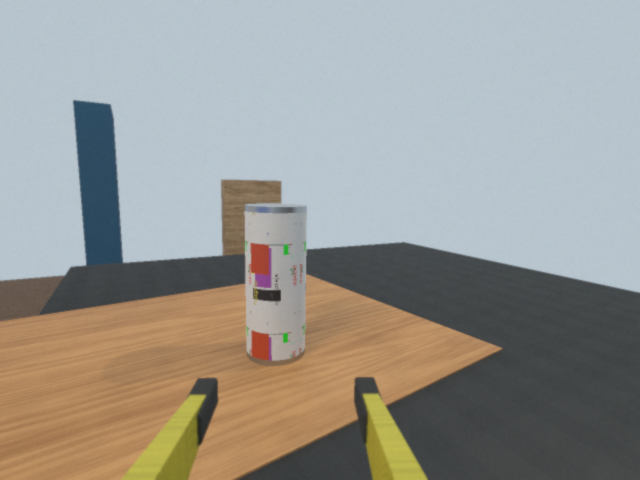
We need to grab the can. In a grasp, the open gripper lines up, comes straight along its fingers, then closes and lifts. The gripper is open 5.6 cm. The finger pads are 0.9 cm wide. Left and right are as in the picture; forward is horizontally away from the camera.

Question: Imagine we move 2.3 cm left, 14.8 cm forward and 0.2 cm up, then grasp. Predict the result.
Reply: A finger catches its edge, and pushes it aside.

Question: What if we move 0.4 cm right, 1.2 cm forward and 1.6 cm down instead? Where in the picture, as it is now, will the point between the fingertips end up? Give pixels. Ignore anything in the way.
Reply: (298, 407)

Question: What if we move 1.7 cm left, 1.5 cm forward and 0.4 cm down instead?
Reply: (251, 379)

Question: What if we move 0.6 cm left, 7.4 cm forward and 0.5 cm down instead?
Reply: (287, 329)

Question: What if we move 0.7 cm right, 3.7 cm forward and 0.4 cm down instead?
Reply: (306, 356)
